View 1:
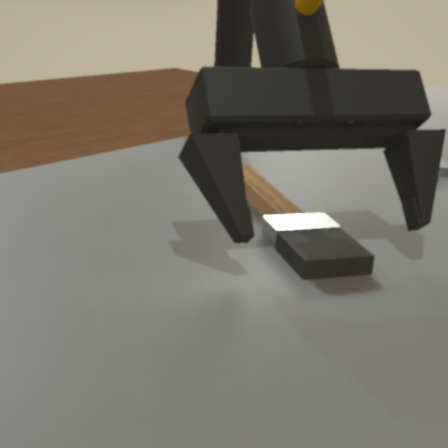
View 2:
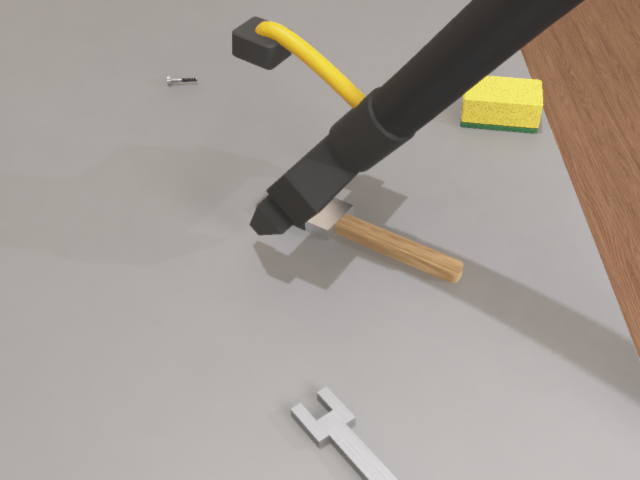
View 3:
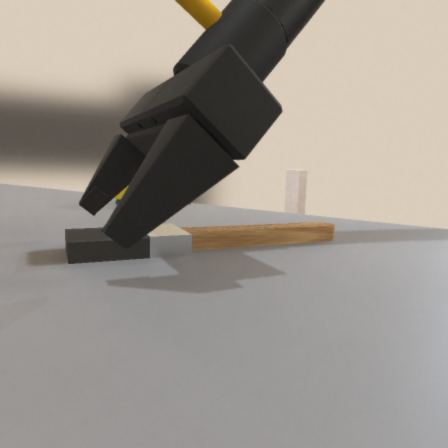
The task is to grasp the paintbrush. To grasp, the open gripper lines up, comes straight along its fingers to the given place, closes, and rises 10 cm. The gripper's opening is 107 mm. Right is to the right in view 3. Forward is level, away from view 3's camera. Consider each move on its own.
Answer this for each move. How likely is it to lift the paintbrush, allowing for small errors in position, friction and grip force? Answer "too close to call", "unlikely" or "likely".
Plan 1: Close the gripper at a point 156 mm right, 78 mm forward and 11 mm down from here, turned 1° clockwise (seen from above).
too close to call
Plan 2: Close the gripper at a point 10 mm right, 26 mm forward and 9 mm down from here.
likely
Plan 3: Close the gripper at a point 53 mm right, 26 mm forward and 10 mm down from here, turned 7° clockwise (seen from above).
likely
